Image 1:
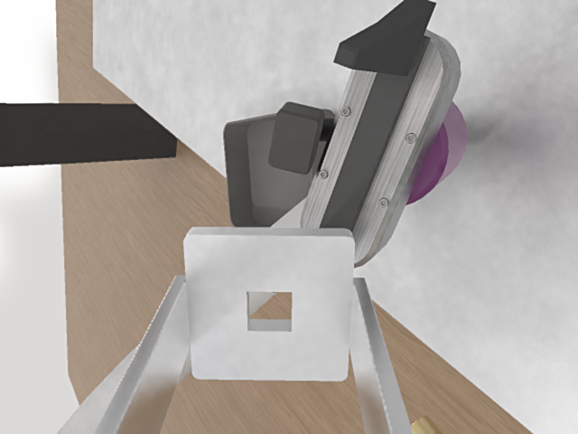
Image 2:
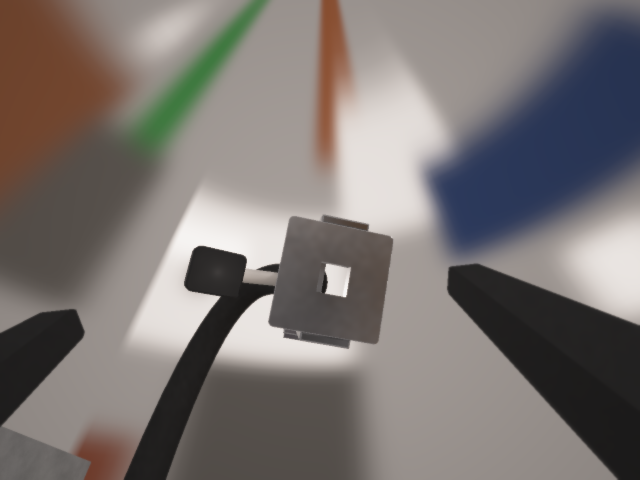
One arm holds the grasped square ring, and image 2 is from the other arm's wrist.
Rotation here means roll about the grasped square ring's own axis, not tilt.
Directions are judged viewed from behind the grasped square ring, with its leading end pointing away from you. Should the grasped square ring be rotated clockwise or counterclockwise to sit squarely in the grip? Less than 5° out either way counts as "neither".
neither
